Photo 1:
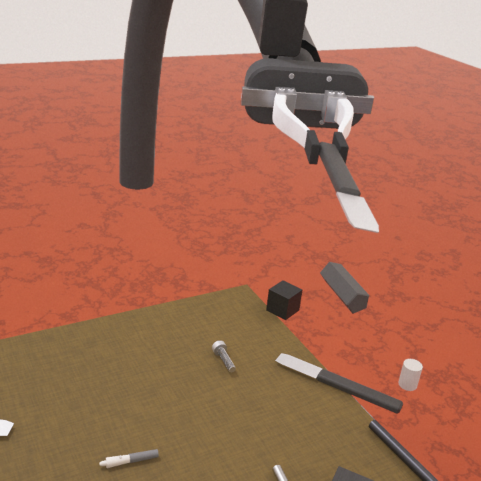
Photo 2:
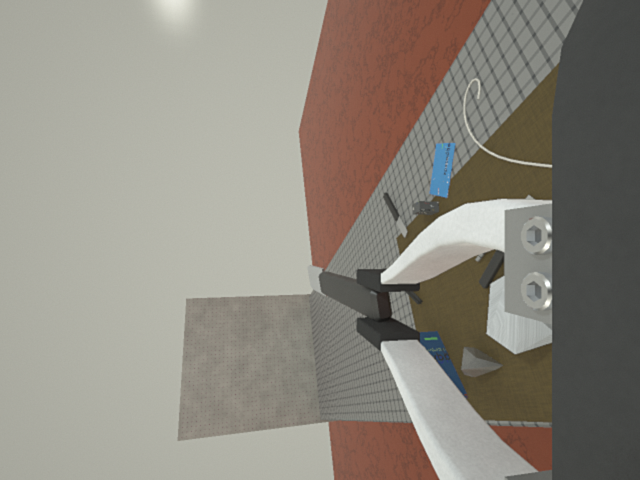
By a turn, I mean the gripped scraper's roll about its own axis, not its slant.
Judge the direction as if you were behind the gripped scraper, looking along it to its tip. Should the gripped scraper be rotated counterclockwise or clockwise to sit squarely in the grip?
Clockwise
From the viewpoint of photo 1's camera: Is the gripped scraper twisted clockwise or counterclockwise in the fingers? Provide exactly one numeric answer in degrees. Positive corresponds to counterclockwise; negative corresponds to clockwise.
-10
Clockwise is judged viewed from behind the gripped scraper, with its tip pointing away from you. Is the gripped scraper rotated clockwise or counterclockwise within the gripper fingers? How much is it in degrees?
Counterclockwise, 10°
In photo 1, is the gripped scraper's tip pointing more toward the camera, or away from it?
Toward
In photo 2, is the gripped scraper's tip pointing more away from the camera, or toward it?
Away
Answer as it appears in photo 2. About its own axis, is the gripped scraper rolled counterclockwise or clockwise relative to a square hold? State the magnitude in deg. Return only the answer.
Counterclockwise, 10°
